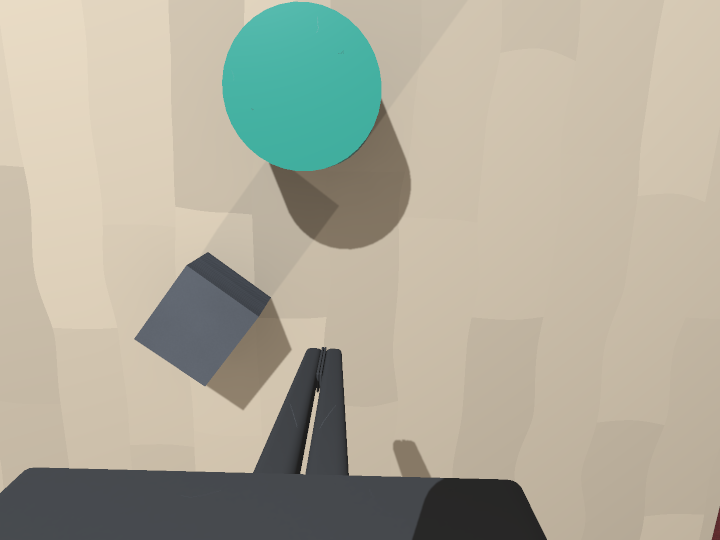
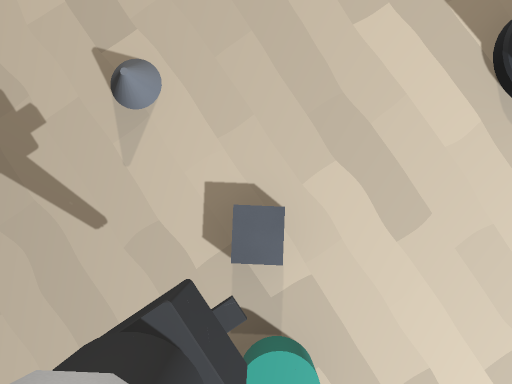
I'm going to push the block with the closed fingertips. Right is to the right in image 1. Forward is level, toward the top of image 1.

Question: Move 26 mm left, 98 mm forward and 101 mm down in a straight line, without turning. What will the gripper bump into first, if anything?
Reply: The cylinder
